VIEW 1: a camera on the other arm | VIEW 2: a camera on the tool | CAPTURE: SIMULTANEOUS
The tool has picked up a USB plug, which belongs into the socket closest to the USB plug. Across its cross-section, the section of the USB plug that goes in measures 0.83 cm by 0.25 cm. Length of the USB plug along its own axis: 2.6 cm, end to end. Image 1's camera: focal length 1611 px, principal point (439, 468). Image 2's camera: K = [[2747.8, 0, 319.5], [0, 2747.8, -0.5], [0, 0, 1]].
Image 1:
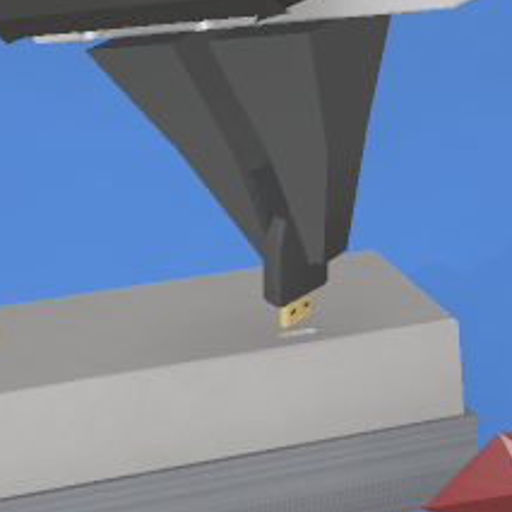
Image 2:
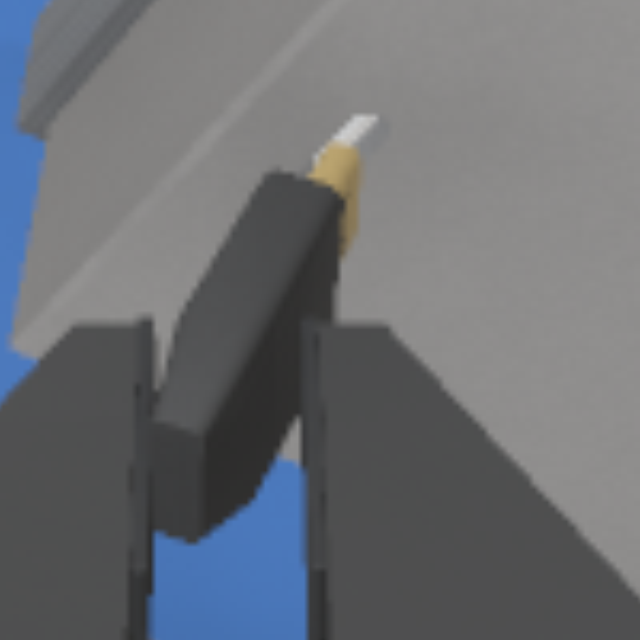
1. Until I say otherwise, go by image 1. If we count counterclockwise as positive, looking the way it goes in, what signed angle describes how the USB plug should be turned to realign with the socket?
-30°
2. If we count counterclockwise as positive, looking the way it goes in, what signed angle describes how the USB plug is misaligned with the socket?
30°
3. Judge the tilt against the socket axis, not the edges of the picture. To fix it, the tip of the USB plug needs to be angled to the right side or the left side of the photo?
It needs to be angled to the right side.
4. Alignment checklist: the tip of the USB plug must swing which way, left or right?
right
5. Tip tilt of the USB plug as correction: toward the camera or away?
As correction, the tip should be tilted 18° toward the camera.
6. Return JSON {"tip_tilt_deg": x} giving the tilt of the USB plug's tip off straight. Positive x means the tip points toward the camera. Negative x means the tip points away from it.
{"tip_tilt_deg": -18}
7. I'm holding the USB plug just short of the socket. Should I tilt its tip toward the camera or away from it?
Toward the camera.
